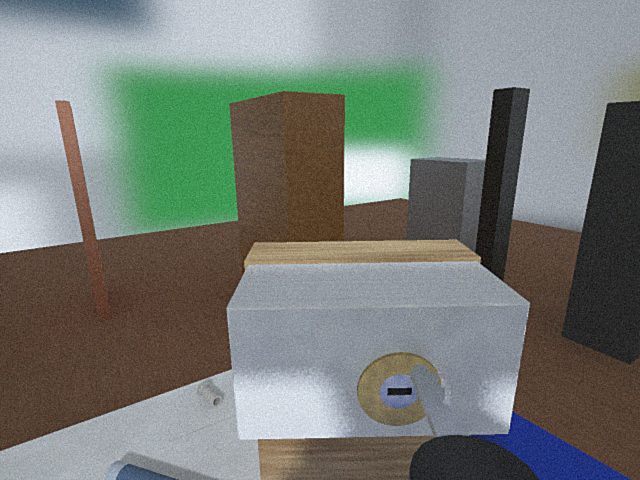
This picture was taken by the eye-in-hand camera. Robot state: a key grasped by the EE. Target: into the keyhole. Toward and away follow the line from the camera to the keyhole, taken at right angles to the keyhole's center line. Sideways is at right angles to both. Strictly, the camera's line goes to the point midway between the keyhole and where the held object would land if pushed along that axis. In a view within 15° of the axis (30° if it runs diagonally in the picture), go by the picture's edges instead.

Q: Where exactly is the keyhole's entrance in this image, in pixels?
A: (399, 391)
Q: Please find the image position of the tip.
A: (420, 367)
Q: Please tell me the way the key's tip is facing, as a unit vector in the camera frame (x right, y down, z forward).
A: [-0.02, -0.28, 0.96]
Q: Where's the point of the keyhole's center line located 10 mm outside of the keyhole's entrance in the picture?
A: (407, 413)
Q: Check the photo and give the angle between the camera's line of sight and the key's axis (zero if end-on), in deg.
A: 39 degrees
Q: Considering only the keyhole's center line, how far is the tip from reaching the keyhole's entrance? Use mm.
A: 4.5 mm
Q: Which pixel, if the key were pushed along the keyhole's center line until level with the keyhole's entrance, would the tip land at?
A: (416, 358)
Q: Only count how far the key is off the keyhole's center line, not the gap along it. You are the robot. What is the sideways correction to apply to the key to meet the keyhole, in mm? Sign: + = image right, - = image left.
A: -8.8 mm
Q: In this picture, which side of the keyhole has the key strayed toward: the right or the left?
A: It has strayed toward the right.
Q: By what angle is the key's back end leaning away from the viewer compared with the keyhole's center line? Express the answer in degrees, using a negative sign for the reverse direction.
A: 0
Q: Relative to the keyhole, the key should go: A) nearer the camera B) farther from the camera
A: B
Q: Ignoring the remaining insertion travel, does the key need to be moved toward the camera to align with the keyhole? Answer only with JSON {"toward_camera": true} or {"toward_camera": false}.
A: {"toward_camera": false}
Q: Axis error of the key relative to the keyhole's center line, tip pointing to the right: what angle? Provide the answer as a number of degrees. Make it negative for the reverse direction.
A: 0
